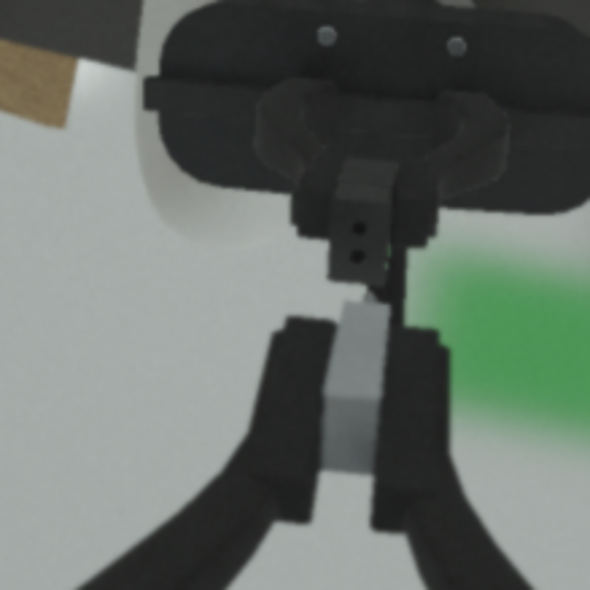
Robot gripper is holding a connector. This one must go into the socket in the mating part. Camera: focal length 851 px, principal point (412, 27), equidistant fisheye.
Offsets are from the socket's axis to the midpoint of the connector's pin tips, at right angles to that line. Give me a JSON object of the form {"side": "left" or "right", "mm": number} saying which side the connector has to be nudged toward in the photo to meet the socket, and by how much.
{"side": "left", "mm": 3.4}

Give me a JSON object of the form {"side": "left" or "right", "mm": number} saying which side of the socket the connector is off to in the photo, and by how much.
{"side": "right", "mm": 3.4}

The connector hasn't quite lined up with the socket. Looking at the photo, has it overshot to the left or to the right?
It has overshot to the right.

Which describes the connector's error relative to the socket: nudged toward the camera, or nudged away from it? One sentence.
It's nudged away from the camera.

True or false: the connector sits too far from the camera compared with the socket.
True
